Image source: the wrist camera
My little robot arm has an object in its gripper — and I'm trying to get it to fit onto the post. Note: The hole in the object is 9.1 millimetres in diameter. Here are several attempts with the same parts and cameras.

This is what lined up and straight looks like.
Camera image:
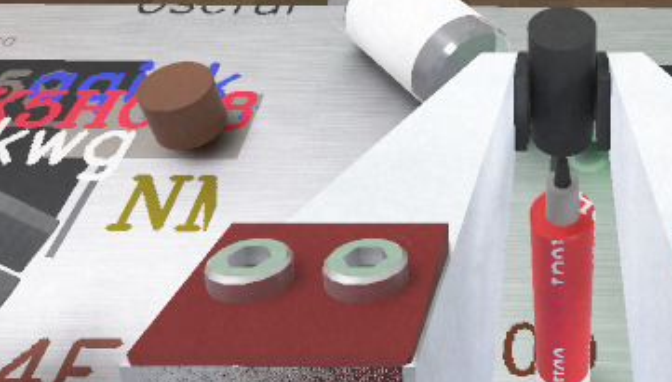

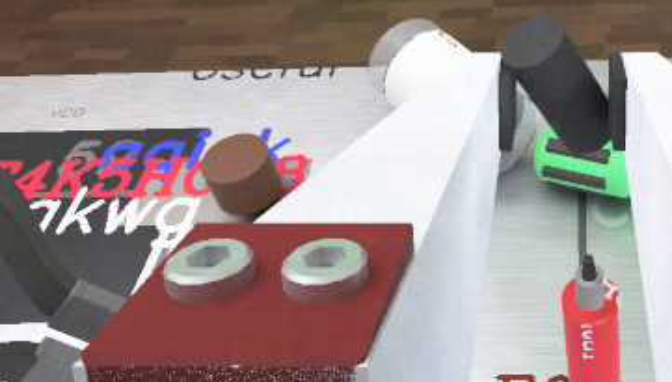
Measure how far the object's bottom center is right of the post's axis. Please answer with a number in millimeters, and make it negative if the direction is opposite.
1.6
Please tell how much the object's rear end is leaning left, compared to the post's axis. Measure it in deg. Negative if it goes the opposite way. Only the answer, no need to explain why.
20.8
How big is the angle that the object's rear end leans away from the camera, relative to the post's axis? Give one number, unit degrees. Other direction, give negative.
-4.7
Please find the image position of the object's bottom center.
[589, 128]
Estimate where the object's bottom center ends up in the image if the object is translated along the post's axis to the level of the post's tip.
[594, 259]

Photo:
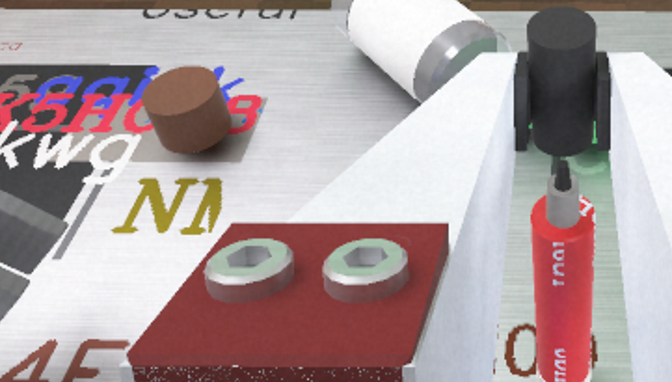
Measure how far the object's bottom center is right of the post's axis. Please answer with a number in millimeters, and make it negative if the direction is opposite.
0.0
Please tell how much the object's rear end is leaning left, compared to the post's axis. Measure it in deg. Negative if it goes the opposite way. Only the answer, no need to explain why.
0.3
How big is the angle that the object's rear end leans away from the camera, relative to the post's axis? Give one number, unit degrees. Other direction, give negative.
0.3
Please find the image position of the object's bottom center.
[562, 134]
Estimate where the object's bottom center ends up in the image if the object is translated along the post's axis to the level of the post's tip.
[562, 169]
